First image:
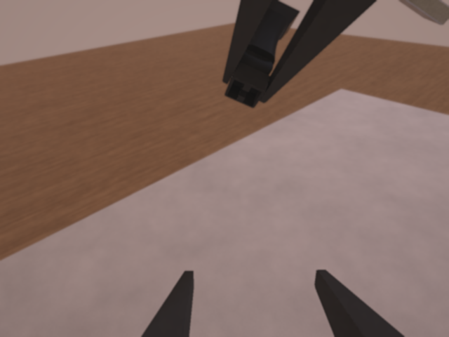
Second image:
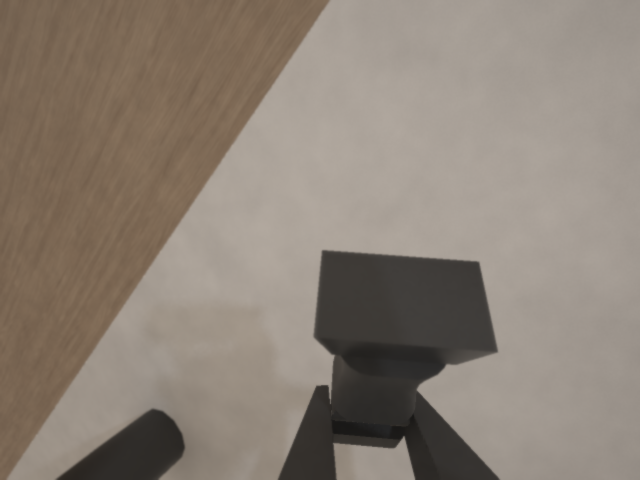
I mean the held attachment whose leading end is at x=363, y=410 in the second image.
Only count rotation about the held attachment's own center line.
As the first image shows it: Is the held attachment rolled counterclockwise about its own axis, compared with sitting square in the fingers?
yes
